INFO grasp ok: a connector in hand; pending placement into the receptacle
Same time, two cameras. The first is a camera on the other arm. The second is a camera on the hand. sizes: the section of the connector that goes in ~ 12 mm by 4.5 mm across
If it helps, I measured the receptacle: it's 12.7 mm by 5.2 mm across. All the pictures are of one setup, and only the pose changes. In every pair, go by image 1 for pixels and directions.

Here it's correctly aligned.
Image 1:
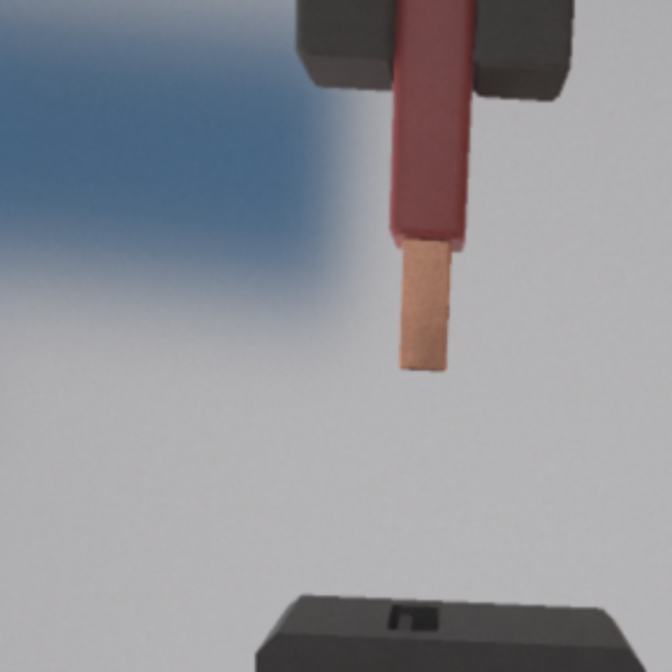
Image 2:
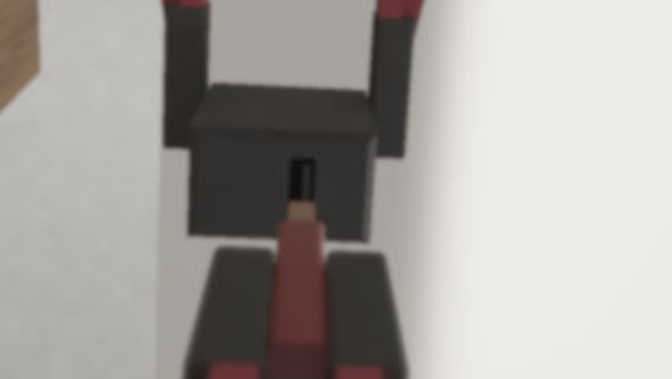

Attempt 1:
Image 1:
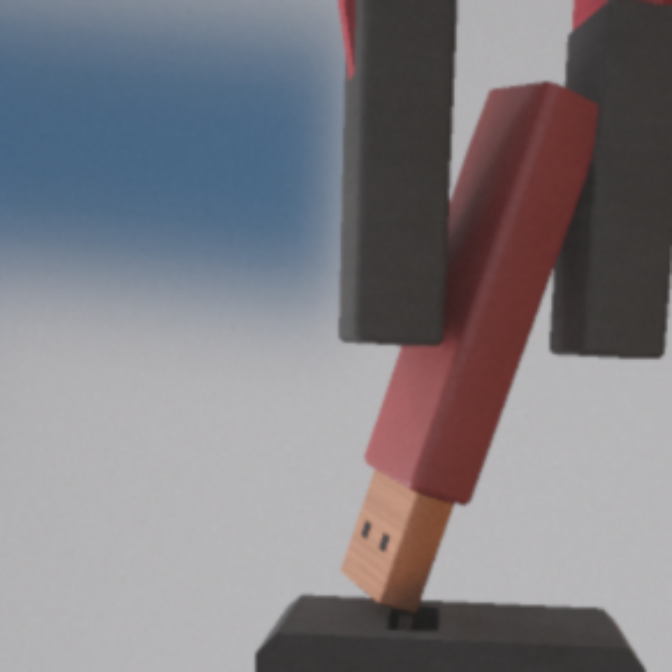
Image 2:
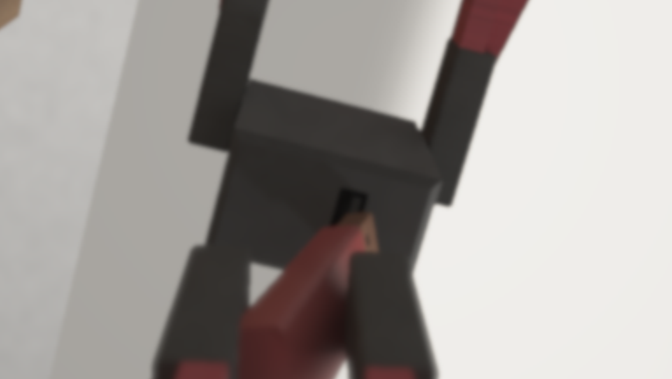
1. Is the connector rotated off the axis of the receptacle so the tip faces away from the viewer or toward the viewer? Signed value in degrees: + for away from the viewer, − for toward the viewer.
0
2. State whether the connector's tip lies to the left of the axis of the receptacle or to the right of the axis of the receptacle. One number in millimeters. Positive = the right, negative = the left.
-3.9
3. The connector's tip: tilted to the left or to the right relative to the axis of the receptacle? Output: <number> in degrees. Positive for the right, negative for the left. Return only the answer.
-17
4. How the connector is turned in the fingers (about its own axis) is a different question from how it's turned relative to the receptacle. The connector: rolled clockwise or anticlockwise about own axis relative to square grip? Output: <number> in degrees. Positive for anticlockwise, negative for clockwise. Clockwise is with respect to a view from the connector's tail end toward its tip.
13
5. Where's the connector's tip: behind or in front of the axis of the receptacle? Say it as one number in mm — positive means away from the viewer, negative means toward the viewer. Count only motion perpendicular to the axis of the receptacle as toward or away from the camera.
2.5
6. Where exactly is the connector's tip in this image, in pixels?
(376, 592)
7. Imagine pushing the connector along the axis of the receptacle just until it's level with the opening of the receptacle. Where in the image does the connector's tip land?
(376, 611)

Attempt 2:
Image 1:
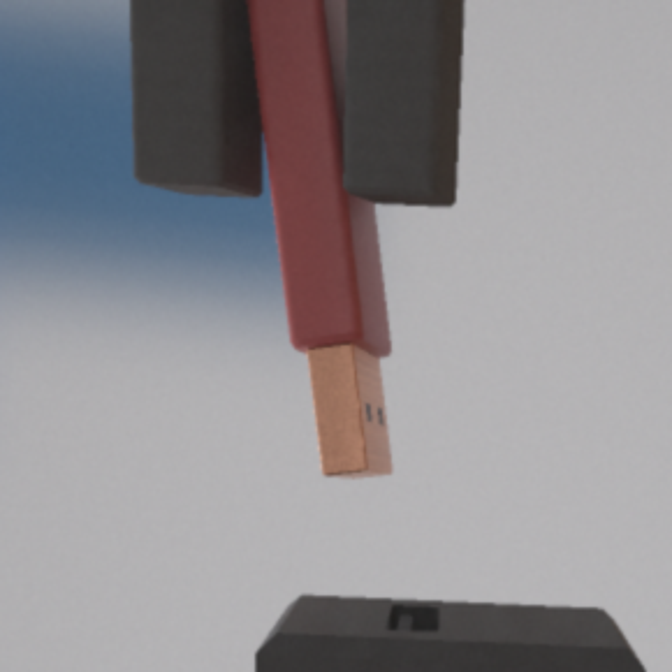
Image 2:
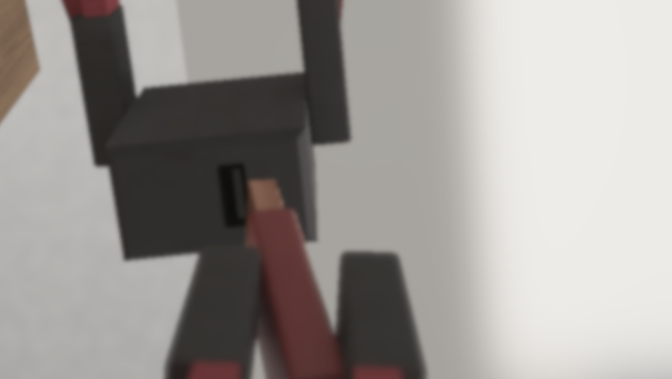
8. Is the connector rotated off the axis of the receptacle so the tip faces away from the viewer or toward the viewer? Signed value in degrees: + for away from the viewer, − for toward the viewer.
-8
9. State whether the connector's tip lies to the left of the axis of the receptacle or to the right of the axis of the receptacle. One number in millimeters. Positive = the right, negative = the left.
-5.9
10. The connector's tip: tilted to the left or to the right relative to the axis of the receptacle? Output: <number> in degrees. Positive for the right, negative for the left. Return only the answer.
9
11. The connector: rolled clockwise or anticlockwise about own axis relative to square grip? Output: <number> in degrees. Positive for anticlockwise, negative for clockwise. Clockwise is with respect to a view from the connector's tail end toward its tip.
-1
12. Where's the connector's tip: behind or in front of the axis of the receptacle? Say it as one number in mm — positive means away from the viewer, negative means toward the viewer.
-2.2
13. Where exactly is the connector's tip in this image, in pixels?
(359, 475)
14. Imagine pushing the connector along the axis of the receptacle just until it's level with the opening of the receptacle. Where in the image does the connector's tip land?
(355, 620)

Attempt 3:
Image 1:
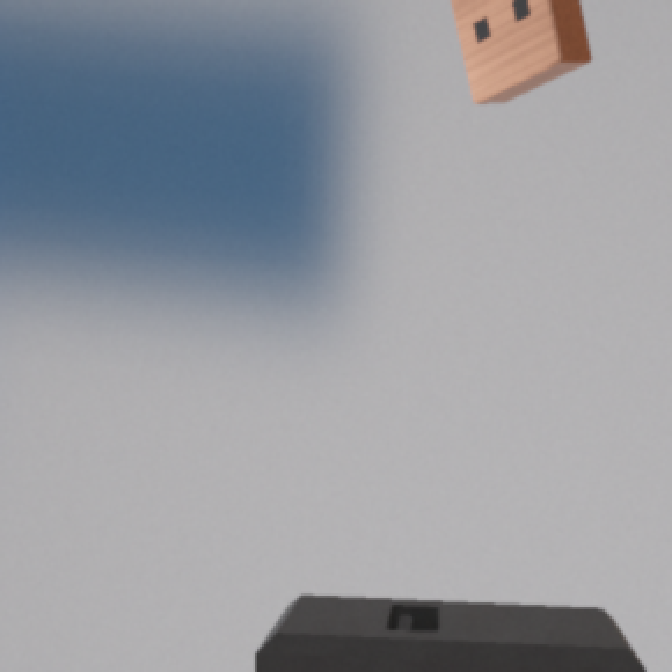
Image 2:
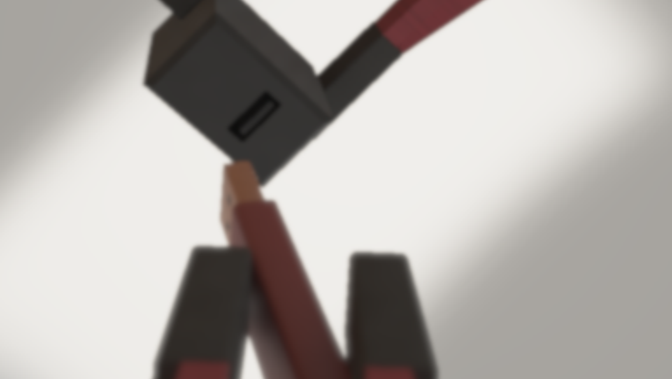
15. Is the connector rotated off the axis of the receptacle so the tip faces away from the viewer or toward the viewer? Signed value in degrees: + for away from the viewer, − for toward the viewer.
0
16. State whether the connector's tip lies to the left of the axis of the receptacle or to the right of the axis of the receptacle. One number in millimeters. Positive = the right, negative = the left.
9.1
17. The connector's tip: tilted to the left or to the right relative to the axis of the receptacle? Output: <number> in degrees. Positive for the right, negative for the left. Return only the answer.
16
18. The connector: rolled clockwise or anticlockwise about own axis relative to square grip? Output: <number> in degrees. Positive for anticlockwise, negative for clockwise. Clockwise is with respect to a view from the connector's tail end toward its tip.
-3
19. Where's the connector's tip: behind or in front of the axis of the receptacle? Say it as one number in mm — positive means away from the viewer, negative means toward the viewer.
-0.4
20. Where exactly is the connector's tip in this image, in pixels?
(531, 83)
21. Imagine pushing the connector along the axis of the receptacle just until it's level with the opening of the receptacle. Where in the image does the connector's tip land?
(502, 622)
